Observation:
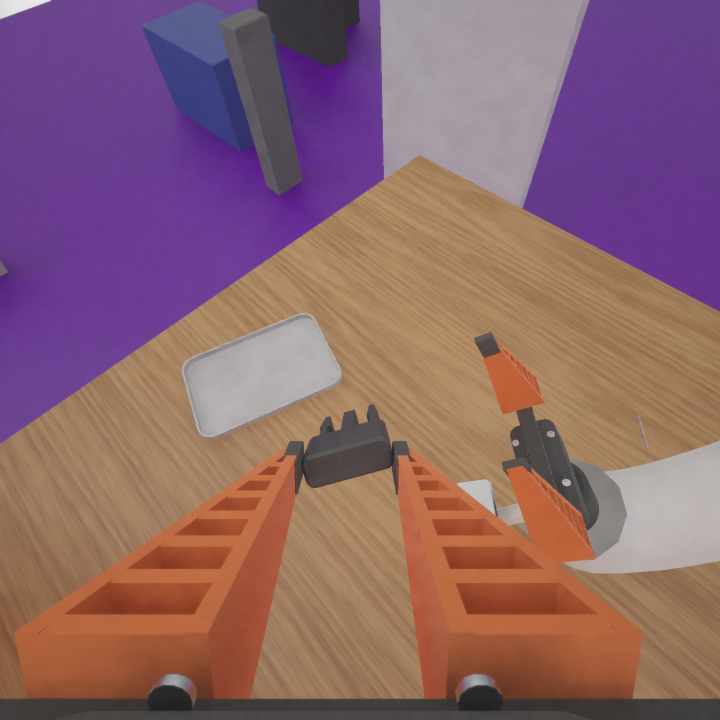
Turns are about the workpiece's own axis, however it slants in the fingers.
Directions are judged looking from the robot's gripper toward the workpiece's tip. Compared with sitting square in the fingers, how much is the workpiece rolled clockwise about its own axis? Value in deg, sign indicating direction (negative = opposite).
-16
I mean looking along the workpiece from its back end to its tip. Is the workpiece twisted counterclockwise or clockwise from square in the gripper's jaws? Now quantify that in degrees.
16° counterclockwise
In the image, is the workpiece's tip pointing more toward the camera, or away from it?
Away
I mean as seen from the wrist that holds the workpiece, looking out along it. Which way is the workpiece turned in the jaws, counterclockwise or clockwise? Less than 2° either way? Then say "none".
Counterclockwise
